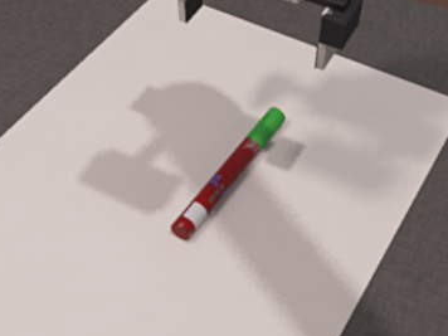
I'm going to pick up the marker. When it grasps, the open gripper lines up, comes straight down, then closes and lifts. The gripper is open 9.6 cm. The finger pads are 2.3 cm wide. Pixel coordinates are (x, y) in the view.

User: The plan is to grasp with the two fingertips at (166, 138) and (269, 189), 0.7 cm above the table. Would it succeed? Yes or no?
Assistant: Yes
